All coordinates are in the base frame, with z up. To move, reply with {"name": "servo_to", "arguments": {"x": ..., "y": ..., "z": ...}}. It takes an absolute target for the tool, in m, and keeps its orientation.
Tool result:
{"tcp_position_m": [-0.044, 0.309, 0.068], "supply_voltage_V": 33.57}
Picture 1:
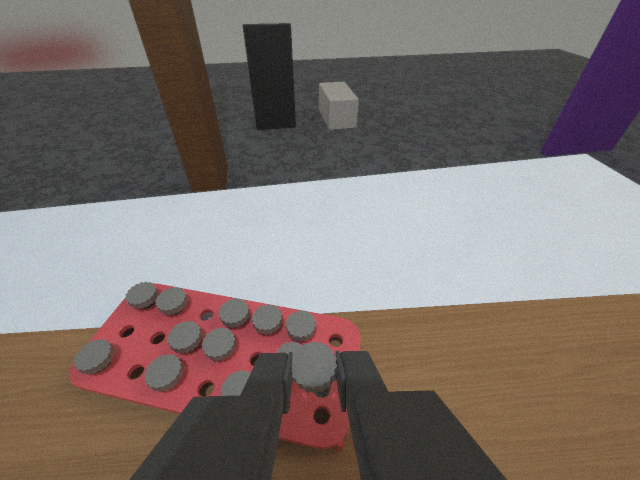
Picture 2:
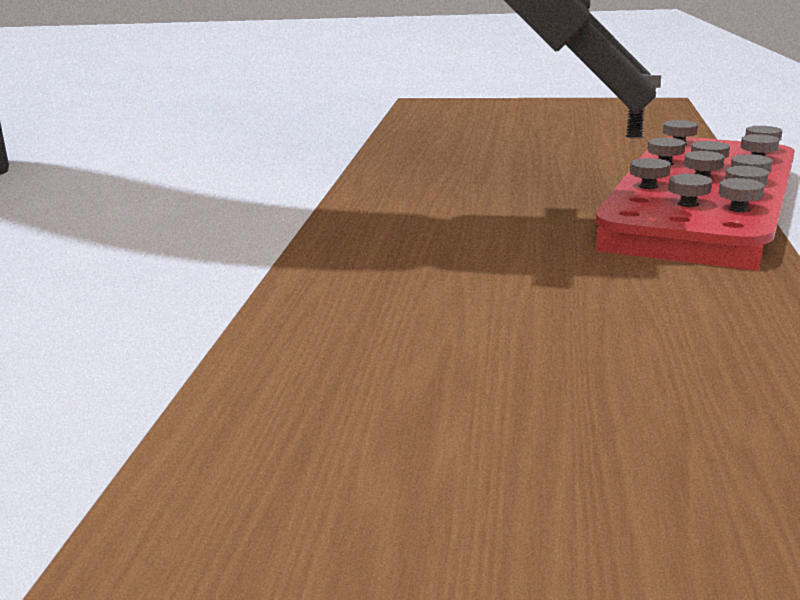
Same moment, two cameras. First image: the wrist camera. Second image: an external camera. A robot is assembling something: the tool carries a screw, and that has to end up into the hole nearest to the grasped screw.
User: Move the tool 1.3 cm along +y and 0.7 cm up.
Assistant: {"name": "servo_to", "arguments": {"x": -0.044, "y": 0.322, "z": 0.075}}
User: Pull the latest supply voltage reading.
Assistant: 33.57 V
